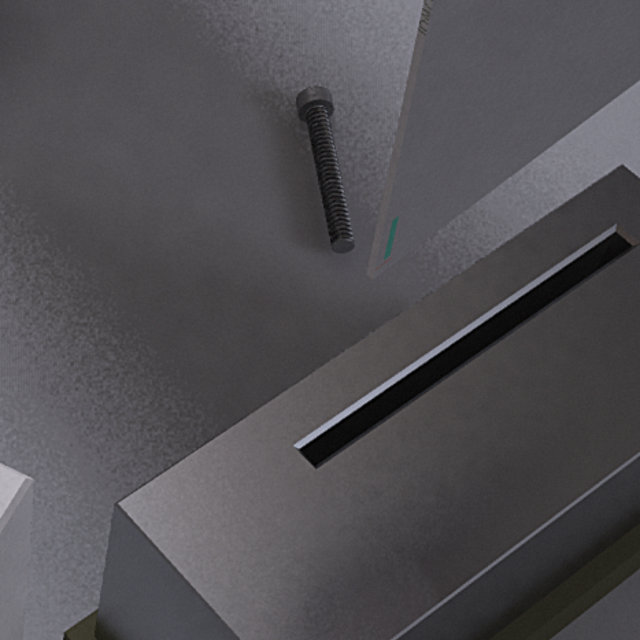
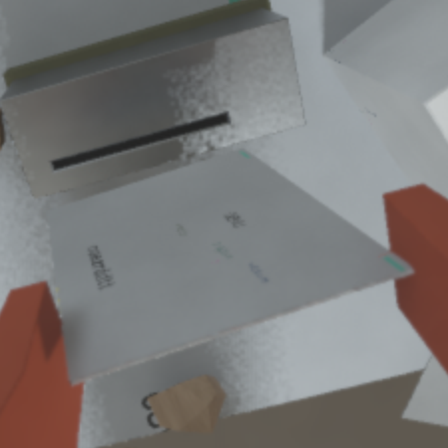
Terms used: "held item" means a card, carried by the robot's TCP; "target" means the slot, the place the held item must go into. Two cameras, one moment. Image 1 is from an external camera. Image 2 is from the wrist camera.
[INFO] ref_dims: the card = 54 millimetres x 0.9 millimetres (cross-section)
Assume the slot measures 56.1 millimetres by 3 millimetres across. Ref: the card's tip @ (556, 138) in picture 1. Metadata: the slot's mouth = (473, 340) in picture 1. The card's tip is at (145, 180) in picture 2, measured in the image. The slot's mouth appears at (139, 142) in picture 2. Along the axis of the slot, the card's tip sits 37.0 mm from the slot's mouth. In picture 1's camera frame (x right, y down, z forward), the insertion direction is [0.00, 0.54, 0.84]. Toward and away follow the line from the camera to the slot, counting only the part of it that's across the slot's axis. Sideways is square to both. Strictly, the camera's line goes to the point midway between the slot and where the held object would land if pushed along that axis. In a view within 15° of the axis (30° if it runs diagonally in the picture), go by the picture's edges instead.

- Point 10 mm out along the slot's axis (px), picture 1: (494, 293)
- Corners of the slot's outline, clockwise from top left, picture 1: (299, 446), (617, 228), (634, 242), (316, 463)
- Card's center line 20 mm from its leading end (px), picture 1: (600, 13)
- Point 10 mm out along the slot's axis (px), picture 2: (140, 151)
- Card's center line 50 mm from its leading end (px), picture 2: (188, 245)
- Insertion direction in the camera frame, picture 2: [-0.03, -0.43, 0.90]
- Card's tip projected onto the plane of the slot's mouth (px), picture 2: (139, 145)
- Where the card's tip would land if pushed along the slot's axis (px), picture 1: (469, 336)

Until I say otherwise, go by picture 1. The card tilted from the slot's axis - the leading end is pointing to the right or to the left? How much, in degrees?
Right, 2.7°

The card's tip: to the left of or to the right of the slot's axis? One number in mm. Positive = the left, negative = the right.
0.6

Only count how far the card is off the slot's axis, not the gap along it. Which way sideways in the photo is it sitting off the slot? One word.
left

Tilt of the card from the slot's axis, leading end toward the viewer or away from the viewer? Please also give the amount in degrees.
Away, 6.8°

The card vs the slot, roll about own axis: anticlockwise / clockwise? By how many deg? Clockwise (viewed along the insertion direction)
Anticlockwise, 0.4°

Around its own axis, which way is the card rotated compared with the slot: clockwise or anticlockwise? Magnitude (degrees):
Anticlockwise, 0.4°
